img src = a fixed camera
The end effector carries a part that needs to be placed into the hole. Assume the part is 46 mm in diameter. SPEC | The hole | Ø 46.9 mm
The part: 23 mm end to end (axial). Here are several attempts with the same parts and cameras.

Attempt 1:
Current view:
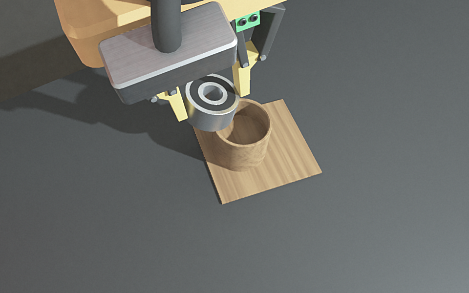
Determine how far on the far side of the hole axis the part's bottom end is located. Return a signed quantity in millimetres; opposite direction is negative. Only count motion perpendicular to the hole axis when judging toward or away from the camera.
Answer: 5.7
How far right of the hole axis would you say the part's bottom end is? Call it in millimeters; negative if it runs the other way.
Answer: -31.1
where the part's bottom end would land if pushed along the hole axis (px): [207, 113]
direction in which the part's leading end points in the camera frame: [-0.24, 0.57, 0.79]
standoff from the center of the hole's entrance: 4.6 mm

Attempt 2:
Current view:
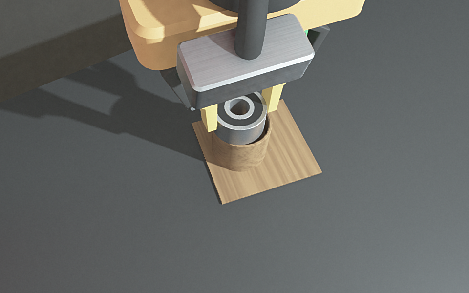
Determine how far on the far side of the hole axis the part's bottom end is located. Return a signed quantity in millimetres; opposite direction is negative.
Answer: -2.3
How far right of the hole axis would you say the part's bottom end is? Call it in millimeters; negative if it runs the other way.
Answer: -3.8
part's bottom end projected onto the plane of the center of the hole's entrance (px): [237, 123]
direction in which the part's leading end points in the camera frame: [-0.04, 0.53, 0.85]
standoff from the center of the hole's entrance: 0.6 mm

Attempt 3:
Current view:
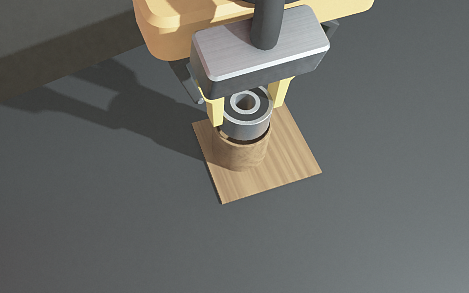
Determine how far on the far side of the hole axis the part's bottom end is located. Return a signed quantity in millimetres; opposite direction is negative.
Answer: 0.0
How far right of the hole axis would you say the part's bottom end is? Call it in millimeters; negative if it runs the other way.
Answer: 0.0
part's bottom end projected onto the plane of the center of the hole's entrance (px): [242, 121]
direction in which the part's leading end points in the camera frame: [-0.06, 0.53, 0.85]
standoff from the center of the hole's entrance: 5.1 mm

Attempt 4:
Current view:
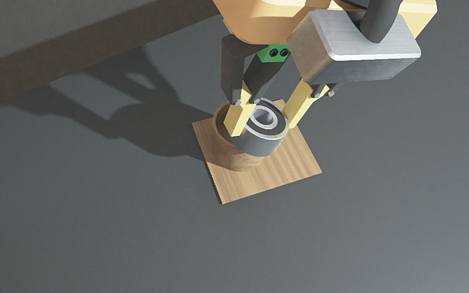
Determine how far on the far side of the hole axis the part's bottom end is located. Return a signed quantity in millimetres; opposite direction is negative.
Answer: -17.5
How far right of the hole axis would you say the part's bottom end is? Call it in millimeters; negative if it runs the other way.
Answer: 10.6
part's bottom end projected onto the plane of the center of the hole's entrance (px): [252, 139]
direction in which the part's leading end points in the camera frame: [-0.33, 0.61, 0.72]
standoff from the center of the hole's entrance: 7.7 mm

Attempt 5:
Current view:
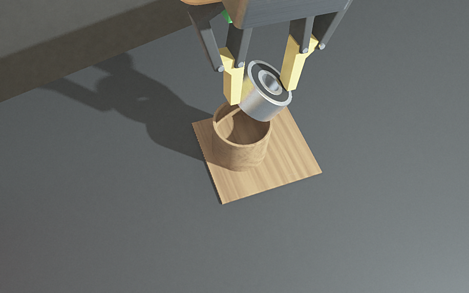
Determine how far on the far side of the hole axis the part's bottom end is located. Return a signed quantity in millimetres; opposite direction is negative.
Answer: 8.8
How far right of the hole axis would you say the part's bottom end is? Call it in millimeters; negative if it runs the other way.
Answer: 6.3
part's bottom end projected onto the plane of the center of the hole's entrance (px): [250, 114]
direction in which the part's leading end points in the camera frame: [-0.58, 0.52, 0.63]
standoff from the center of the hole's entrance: 22.2 mm

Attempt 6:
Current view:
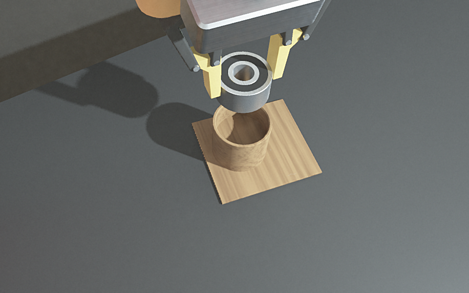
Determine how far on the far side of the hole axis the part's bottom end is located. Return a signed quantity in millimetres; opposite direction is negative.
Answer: 12.7
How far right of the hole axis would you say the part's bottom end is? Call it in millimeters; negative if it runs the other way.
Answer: -3.9
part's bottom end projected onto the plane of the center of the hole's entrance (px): [239, 109]
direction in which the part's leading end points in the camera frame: [-0.04, 0.52, 0.85]
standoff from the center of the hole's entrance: 25.8 mm

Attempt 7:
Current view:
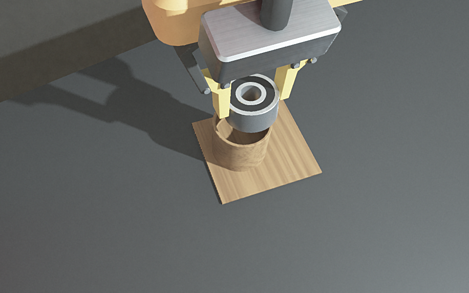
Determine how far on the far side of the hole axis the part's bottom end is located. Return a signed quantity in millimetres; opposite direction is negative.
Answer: 3.1
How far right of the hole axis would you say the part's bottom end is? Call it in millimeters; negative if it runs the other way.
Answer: 5.7
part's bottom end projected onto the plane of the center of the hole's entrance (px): [249, 119]
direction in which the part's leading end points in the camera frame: [0.02, 0.57, 0.82]
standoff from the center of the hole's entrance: 12.2 mm

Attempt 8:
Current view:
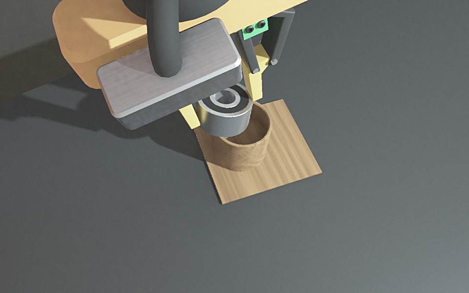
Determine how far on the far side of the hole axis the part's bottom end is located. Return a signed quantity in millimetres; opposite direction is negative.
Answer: -5.8
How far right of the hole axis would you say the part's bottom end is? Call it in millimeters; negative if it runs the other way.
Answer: -18.0
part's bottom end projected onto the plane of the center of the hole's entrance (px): [221, 124]
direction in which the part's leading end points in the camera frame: [-0.13, 0.67, 0.73]
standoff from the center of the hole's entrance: 11.0 mm
